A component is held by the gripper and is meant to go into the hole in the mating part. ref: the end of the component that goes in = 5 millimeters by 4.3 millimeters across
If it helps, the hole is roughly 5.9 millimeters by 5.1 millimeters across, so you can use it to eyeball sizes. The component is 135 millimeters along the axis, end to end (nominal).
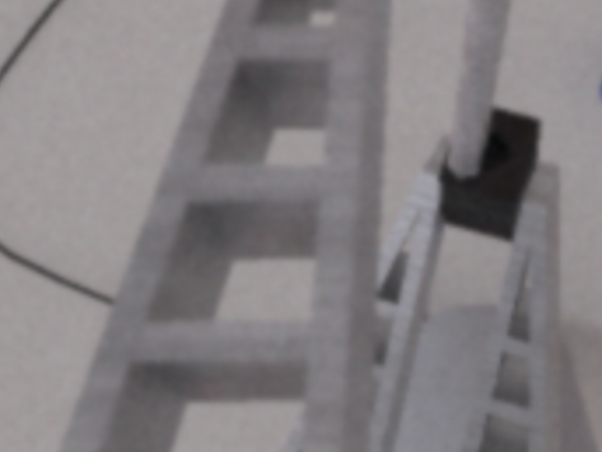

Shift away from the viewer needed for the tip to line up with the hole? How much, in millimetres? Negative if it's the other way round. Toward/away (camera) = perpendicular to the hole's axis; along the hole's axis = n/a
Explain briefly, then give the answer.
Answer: Tip at [464, 162], hole at [490, 150]
Gap along the axis ≈ 1.8 mm
Pushed straight in, it lands at [464, 165]
Its miss has a component of 14.6 px toward the viewer
Scale that way ≈ 6.67 px/mm
Offset = 14.6 / 6.67 = 2.2 mm
So: 2.2
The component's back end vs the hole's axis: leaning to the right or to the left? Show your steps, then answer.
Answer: Tip at [464, 162]
50 mm back along its center line: [487, 16]
If it were straight, that would be at [458, 28]
The difference has a component of 29.4 px to the right
At about 8.67 px/mm, that's 29.4 / 8.67 = 3.4 mm
Its back end leans asin(3.4 / 50) = 4° that way, so its tip points to the left
So: right
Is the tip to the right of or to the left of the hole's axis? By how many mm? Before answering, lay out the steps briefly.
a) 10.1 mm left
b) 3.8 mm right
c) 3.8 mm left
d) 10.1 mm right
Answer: Tip at [464, 162], hole at [490, 150]
Gap along the axis ≈ 1.8 mm
Pushed straight in, it lands at [464, 165]
Its miss has a component of 26.2 px to the left
Scale that way ≈ 6.81 px/mm
Offset = 26.2 / 6.81 = 3.8 mm
So: c
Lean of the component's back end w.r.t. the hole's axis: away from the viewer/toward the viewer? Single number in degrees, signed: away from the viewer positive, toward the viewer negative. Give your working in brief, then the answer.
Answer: Tip at [464, 162]
50 mm back along its center line: [487, 16]
If it were straight, that would be at [458, 28]
The difference has a component of 11.9 px away from the viewer
At about 8.06 px/mm, that's 11.9 / 8.06 = 1.5 mm
Its back end leans asin(1.5 / 50) = 2° that way, so its tip points toward the viewer
So: 2
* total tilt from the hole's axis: 4 deg
